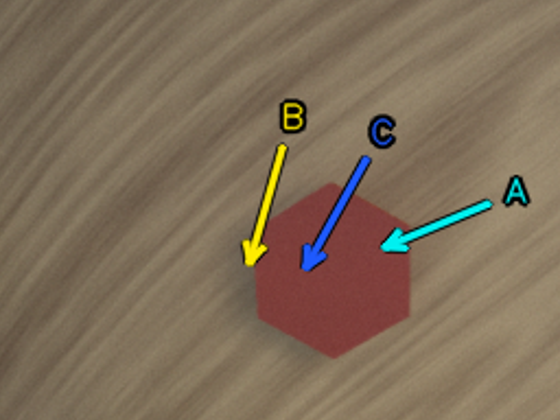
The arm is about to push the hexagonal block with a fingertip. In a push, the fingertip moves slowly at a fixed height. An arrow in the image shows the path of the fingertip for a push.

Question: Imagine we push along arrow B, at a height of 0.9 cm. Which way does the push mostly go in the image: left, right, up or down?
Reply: down

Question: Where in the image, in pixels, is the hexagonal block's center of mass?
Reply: (333, 270)

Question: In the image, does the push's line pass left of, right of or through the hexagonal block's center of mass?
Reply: Left of it

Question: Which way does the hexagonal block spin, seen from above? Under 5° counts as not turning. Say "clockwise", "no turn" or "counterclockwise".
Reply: counterclockwise
